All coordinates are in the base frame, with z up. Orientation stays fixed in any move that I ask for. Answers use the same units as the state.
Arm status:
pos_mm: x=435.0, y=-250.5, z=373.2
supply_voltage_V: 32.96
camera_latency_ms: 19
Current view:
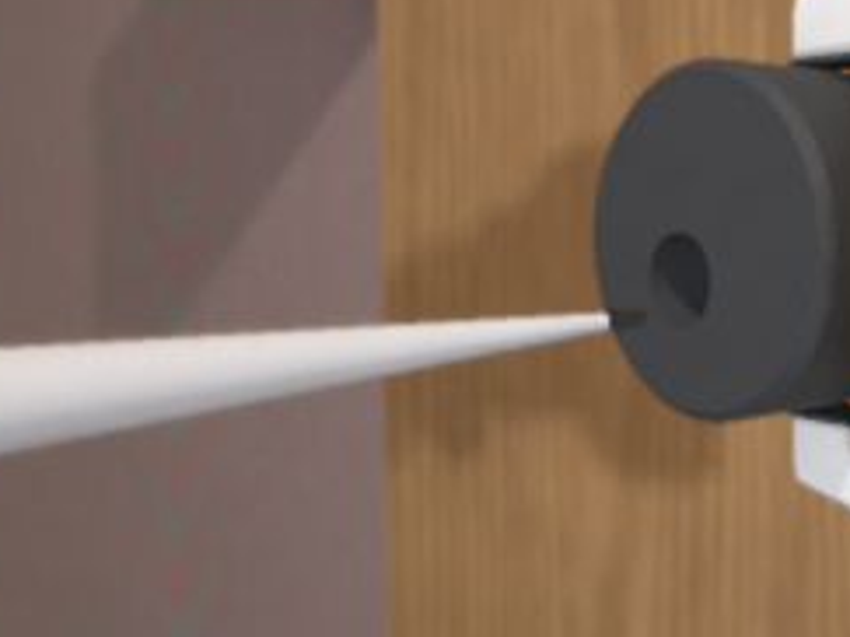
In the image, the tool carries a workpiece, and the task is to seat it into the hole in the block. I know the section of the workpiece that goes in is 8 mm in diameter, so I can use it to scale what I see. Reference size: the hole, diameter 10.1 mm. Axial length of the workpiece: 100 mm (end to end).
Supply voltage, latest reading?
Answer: 32.96 V
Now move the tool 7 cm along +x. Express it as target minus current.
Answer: x=70.0, y=0.0, z=0.0
